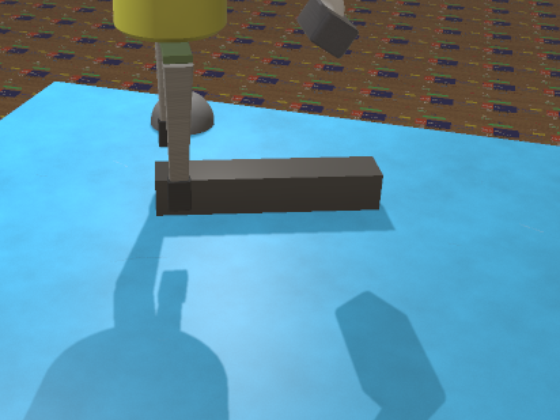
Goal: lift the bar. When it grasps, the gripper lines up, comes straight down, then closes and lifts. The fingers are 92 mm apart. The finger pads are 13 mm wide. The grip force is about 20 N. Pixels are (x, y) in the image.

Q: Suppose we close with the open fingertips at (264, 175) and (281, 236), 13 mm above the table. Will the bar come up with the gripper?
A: Yes
